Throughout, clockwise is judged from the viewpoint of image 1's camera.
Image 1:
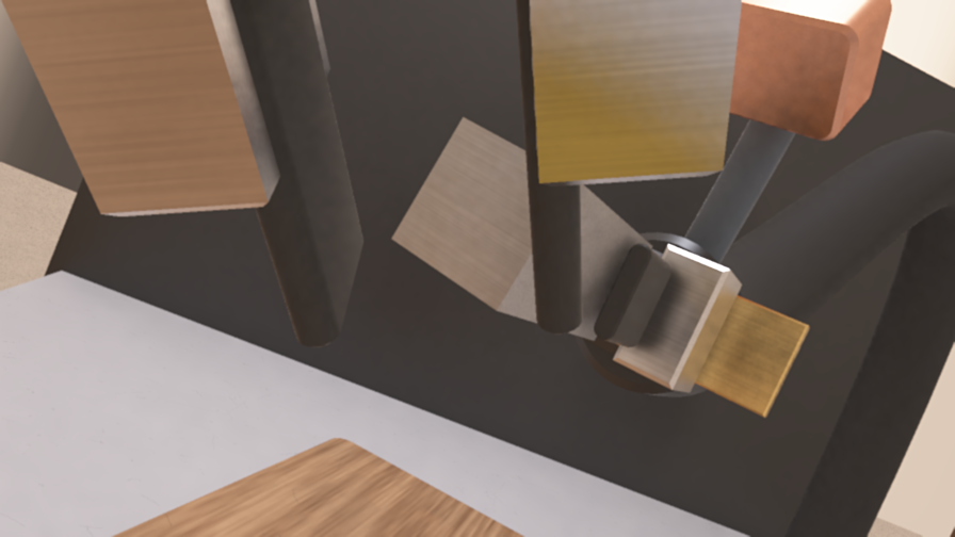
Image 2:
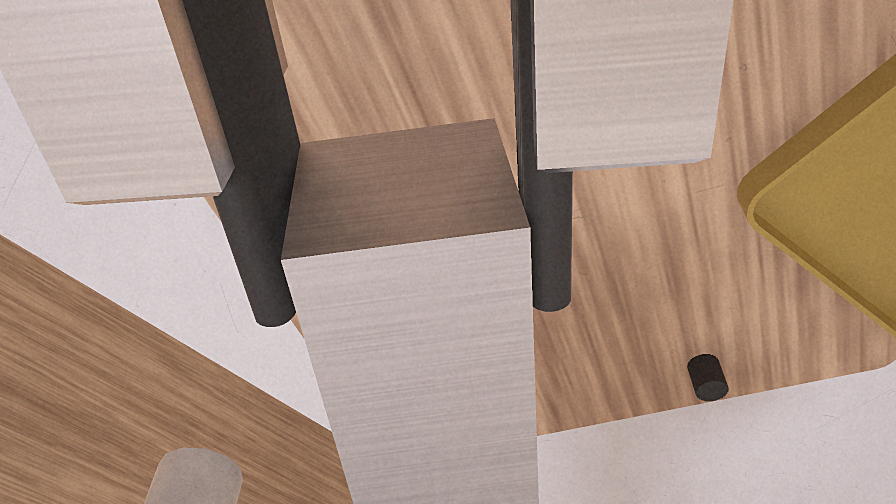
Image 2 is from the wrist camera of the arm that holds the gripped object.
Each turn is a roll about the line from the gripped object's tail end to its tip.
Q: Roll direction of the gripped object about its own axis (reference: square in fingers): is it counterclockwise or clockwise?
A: clockwise

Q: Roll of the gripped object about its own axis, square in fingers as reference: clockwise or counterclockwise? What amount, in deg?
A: clockwise, 7°

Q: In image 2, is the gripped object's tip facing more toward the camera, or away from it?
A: away
